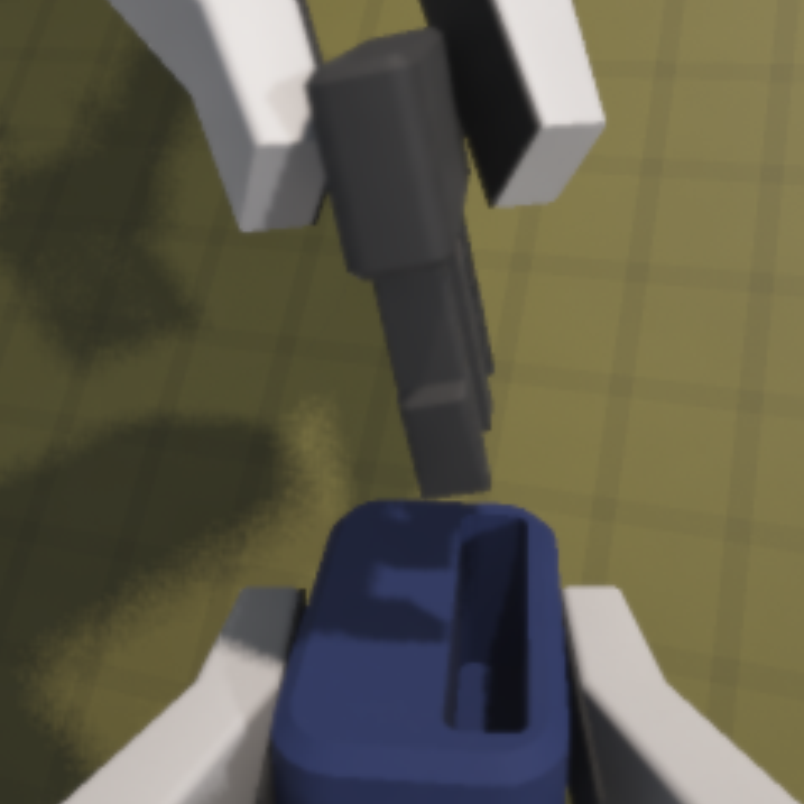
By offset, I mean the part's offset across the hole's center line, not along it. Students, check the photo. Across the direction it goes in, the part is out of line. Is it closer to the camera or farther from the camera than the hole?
Farther
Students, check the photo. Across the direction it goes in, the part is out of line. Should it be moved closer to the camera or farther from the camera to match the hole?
Closer
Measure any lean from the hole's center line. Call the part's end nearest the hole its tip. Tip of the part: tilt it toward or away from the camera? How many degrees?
Away, 2°
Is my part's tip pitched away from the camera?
No.
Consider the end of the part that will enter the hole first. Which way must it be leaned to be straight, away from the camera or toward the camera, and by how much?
Away from the camera, 2°
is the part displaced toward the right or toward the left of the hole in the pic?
toward the left
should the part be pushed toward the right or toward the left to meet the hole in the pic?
toward the right
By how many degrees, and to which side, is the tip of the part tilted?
11° to the right
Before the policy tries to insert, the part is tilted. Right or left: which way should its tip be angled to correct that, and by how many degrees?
Left, 11 degrees
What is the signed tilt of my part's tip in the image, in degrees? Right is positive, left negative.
11°
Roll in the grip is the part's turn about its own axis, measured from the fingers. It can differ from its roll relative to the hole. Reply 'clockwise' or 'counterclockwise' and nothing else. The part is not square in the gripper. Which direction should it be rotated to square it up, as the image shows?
counterclockwise
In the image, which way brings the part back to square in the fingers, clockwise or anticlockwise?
anticlockwise
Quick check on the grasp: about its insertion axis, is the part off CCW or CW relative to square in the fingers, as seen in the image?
CW
